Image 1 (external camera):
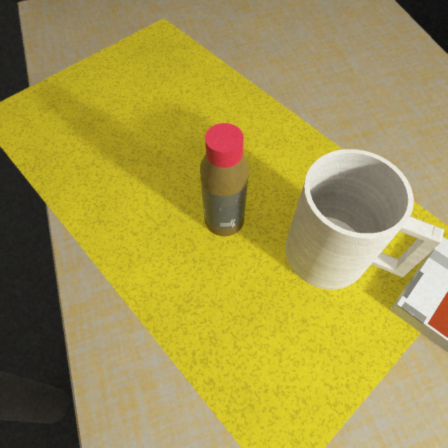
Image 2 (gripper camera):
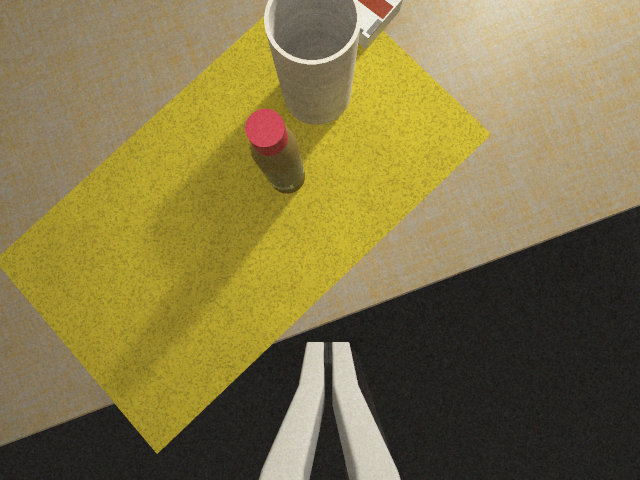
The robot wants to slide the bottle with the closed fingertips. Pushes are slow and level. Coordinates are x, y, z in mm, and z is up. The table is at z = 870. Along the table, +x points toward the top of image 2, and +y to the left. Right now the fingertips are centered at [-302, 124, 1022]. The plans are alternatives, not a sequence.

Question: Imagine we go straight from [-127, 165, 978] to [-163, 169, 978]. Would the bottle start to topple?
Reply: Yes

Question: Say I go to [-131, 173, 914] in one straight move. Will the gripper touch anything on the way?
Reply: Yes

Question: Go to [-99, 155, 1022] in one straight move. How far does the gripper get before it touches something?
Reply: All the way
